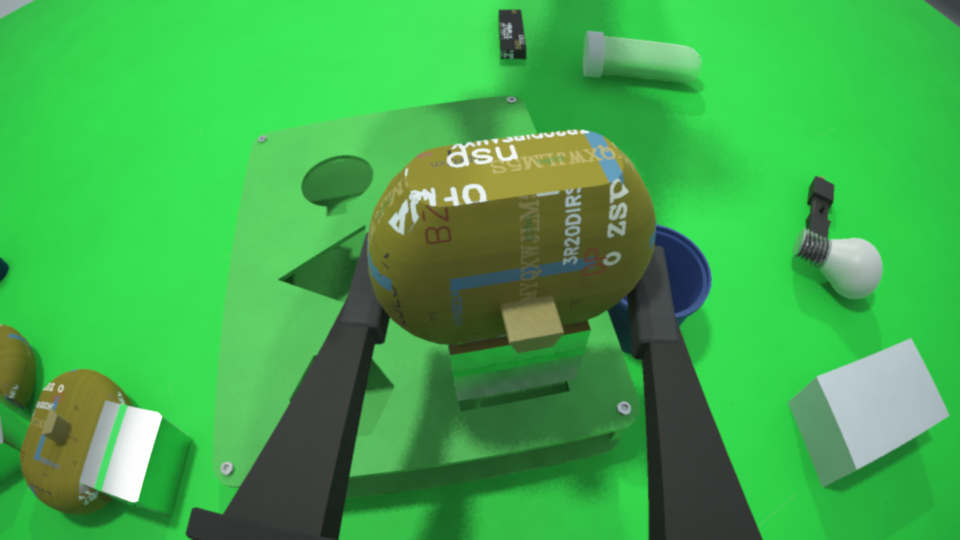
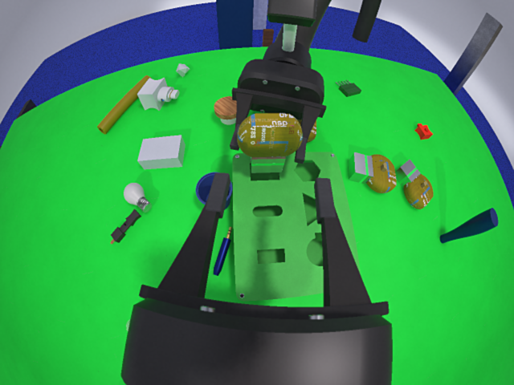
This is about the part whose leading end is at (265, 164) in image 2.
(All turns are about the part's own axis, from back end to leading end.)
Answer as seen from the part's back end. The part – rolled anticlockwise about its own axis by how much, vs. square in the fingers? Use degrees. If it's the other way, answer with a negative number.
15
